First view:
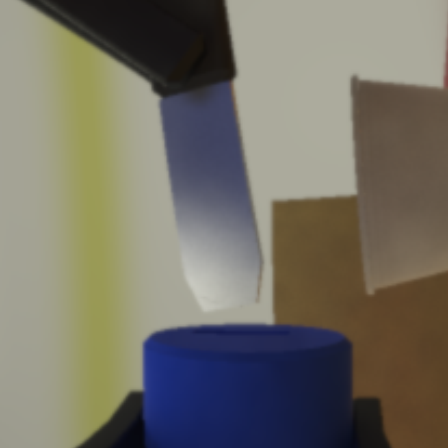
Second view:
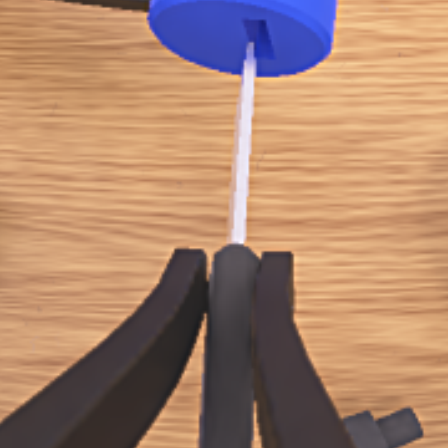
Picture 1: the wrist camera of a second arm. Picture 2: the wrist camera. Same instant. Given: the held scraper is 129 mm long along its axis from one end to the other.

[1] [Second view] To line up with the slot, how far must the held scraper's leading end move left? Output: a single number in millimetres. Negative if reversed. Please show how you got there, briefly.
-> Leading end at (247, 58), slot at (259, 40)
Gap along the axis ≈ 5.5 mm
Pushed straight in, it lands at (251, 35)
Its miss has a component of 9.0 px left
Scale that way ≈ 4.52 px/mm
Offset = 9.0 / 4.52 = 2.0 mm
Answer: -2.0
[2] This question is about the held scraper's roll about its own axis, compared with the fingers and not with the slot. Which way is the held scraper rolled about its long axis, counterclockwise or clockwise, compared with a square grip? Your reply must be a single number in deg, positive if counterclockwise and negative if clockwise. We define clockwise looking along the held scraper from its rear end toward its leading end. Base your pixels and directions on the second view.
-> -11
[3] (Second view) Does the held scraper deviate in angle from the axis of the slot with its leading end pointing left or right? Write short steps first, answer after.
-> Leading end at (247, 58)
50 mm back along its center line: (233, 274)
If it were straight, that would be at (213, 284)
The difference has a component of 17.8 px right
At about 5.25 px/mm, that's 17.8 / 5.25 = 3.4 mm
Its rear end leans asin(3.4 / 50) = 4° that way, so its leading end points left
Answer: left
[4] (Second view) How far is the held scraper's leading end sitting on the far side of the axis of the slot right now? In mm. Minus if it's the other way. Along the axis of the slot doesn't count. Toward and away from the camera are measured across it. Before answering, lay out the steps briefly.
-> The second view: leading end at (247, 58), slot at (259, 40)
The first view: leading end at (230, 307), slot at (241, 332)
Let g be the gap along the axis, d the offset away from the second view's camera, and s the offset to the right in the second view
s ≈ -2.0 mm
In the second view it looks 4.3 mm out along the axis: 0.91 g + 0.42 d = 4.3
In the first view it looks -2.1 mm across the axis (right is positive): 0.95 d + 0.3 s = -2.1
Solving: g = 5.5 mm, d = -1.6 mm
Answer: -1.6
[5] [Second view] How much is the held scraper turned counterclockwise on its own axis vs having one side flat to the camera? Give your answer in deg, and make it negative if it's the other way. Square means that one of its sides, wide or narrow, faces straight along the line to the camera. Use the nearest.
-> -4
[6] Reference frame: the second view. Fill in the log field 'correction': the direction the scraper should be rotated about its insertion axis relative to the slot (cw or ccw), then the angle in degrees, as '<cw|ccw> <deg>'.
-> ccw 14
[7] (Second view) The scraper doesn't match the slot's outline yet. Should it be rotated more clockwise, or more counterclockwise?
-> It should be rotated more counterclockwise.
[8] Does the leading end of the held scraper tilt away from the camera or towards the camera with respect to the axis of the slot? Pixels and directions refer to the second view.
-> away
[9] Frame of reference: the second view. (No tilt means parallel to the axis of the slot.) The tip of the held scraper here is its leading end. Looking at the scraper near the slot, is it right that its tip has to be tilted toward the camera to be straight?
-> Yes
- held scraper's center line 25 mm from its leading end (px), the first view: (210, 190)
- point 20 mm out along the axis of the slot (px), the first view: (240, 237)
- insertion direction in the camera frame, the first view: [0.01, 0.99, -0.16]
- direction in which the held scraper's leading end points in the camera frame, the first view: [0.19, 0.95, -0.26]
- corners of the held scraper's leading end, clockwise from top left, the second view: (248, 42), (253, 42), (247, 73), (242, 72)
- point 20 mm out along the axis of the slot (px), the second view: (246, 124)
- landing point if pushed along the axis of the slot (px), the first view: (230, 333)
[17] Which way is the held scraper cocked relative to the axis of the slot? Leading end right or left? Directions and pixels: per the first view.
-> right
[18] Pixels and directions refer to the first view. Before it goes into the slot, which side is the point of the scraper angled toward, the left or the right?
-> It's angled toward the right.
